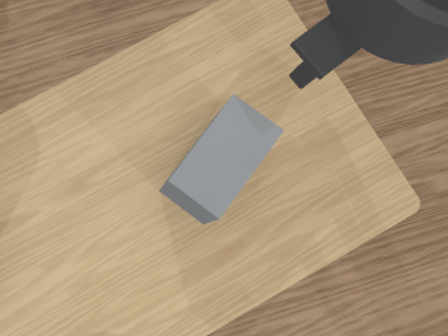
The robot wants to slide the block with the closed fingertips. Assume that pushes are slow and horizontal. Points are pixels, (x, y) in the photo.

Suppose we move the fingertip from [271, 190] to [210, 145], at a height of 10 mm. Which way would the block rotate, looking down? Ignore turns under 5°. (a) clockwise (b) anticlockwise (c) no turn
b
